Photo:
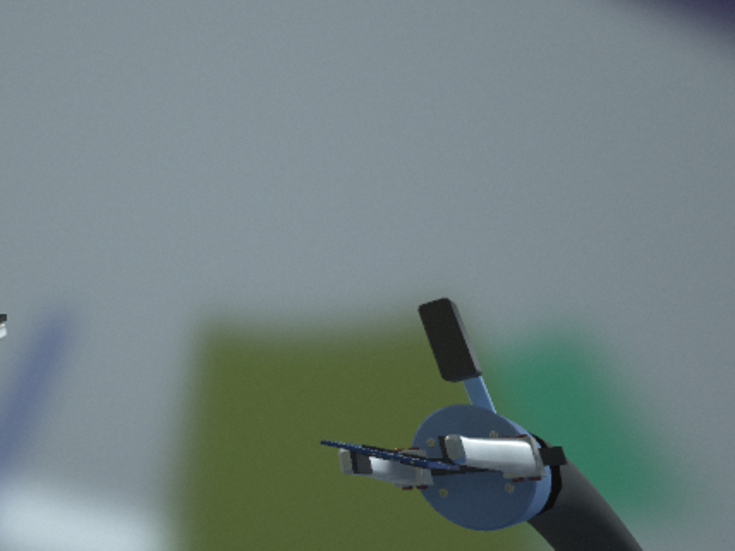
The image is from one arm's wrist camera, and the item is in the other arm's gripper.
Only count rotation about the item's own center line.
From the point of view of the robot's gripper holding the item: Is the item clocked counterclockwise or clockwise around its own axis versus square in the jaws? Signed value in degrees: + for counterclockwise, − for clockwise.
+17
